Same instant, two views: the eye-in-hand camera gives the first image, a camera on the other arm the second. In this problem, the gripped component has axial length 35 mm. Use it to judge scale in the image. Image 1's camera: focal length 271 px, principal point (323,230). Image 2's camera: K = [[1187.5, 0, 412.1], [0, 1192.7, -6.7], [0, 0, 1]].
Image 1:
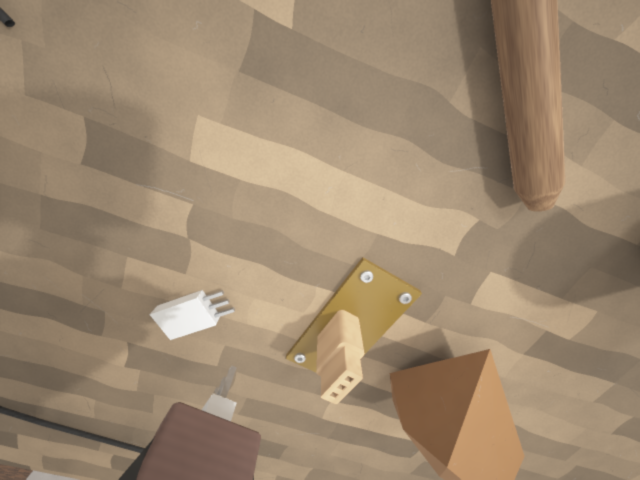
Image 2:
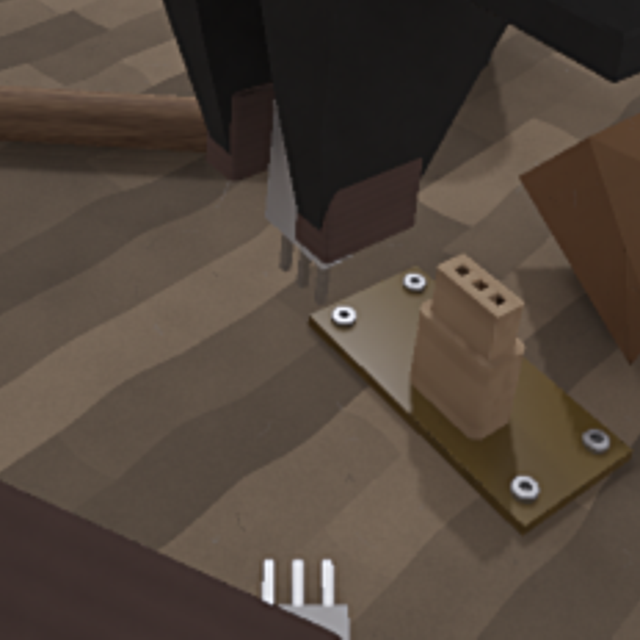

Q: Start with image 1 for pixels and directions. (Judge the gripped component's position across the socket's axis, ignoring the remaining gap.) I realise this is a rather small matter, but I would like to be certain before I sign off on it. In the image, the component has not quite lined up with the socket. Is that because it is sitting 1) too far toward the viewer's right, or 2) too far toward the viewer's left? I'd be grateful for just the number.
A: 2
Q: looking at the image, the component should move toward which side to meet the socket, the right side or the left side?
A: the right side
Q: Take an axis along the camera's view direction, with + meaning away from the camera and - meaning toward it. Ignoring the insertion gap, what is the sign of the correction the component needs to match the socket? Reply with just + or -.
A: +
